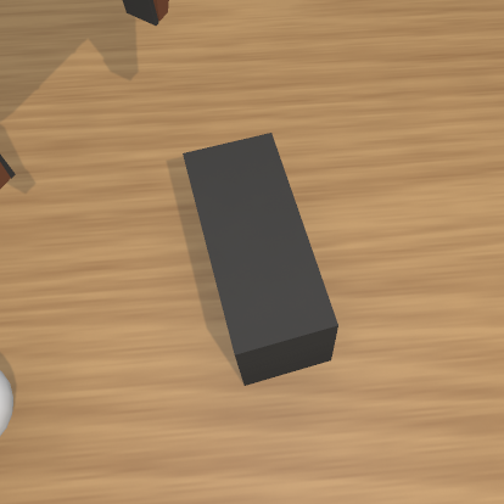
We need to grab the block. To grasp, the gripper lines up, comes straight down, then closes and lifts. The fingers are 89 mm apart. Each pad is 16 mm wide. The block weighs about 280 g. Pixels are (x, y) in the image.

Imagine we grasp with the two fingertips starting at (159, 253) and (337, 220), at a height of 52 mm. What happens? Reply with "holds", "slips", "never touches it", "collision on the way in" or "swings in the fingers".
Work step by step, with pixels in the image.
Way in: clear.
The fingers overlap it by 5 mm from their tips.
Width at the pads: 49 mm
Once gripped, the pads press on it head-on.
Weight: about 280 g
Center of mass: (258, 258), 1 mm horizontally from the middle of where it's gripped
The pads can hold that.
Answer: holds
